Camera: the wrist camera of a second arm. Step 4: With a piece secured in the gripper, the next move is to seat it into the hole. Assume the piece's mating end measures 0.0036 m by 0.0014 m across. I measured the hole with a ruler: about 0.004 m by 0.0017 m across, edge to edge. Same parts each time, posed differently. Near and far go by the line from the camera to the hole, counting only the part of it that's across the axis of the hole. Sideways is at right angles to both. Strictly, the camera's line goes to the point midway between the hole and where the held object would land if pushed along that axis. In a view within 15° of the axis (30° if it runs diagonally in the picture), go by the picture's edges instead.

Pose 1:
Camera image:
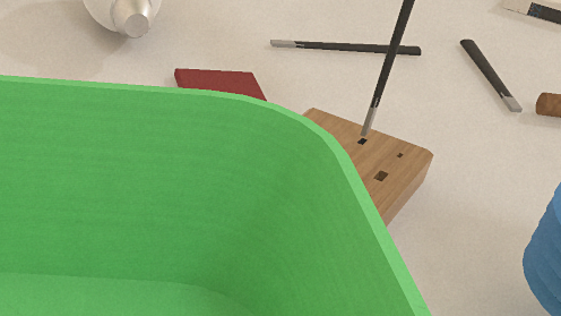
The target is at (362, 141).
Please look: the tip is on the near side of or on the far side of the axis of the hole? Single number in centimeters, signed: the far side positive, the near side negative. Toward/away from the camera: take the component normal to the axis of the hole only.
0.00
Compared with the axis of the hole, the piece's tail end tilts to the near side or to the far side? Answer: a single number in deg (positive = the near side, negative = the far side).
0
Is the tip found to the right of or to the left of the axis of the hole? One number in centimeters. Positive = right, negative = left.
0.00
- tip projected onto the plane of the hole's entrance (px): (362, 141)

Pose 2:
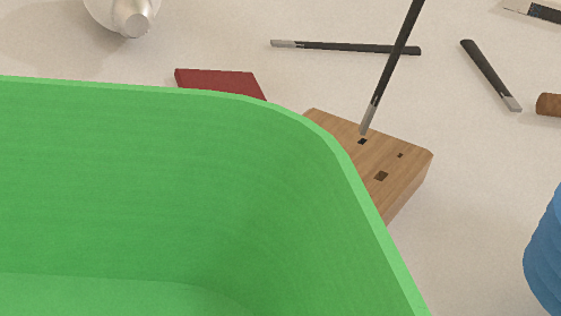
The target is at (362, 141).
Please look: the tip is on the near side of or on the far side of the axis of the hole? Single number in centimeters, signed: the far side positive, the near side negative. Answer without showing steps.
-0.29
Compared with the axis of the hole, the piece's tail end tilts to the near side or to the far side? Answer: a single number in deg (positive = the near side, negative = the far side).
-3
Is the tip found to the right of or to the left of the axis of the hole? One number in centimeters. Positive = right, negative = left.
-0.09
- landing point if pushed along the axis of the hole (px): (357, 144)

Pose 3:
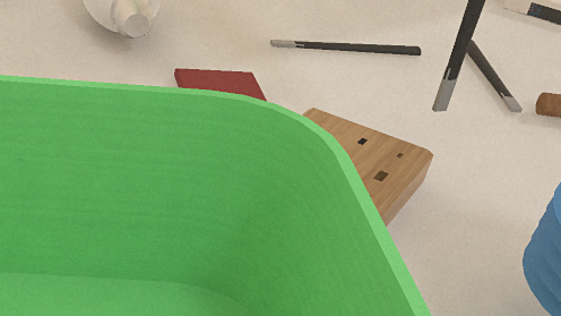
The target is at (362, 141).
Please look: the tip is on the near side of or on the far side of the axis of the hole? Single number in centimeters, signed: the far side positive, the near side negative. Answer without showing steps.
-0.45
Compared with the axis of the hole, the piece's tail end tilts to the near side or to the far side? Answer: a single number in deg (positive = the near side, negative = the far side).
-1
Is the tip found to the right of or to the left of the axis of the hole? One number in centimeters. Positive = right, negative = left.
1.59
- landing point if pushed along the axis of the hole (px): (417, 164)

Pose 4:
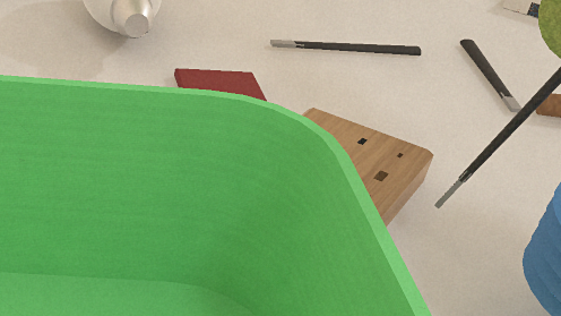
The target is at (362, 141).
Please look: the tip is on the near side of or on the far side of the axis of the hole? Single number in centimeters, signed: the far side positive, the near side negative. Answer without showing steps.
-2.51
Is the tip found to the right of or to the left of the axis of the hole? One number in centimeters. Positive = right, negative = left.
2.34
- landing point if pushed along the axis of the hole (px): (436, 209)

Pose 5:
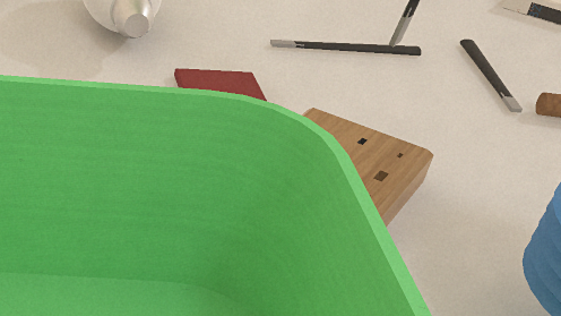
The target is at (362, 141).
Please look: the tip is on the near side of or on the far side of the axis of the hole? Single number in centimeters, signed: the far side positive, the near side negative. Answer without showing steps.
-0.21
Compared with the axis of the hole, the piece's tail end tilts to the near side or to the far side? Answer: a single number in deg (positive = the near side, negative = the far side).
14
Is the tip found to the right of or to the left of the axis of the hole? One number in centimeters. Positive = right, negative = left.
-0.01
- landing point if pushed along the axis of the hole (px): (360, 144)
